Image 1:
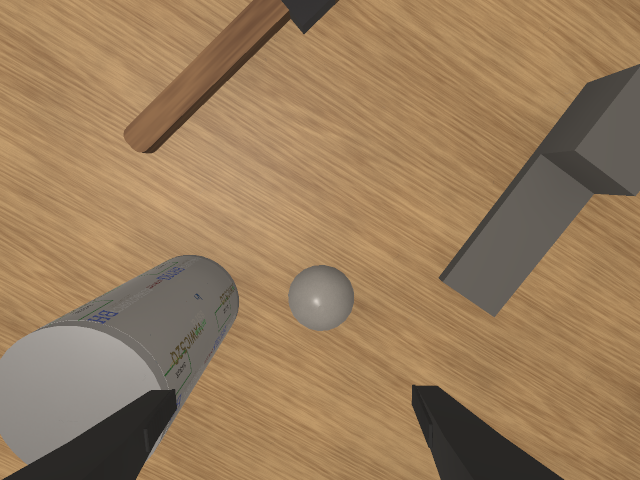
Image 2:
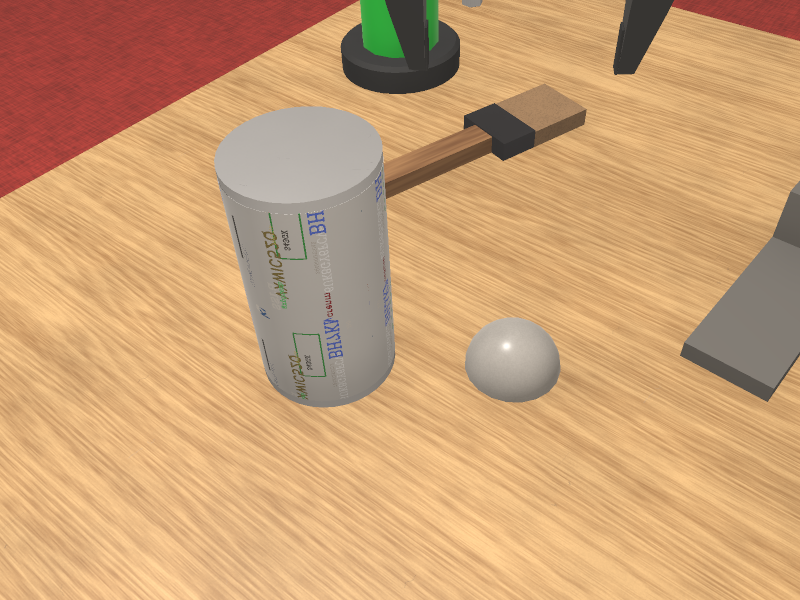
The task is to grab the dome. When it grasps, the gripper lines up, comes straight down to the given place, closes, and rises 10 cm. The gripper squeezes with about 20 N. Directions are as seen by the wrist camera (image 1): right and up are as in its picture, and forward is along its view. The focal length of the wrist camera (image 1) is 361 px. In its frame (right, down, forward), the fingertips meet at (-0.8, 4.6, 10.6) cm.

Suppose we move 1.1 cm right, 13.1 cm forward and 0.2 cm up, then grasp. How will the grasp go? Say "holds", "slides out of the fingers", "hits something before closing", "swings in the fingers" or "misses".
slides out of the fingers
